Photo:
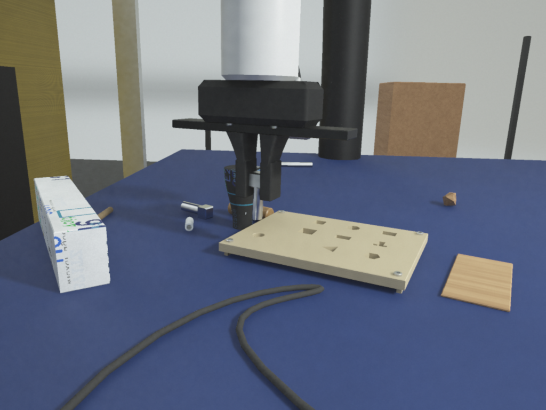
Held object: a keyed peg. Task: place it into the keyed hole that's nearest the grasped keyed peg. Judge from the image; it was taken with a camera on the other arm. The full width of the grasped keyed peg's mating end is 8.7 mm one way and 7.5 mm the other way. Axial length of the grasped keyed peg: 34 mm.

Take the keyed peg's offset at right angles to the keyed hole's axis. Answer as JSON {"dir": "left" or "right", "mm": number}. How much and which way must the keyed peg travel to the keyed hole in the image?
{"dir": "right", "mm": 1.3}
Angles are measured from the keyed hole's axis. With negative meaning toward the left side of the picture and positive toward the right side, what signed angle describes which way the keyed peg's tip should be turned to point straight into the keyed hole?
+2°
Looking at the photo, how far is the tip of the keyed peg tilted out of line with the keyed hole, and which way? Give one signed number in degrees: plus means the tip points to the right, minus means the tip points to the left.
-2°
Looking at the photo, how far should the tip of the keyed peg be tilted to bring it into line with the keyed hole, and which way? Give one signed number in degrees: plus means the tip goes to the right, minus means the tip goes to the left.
2°
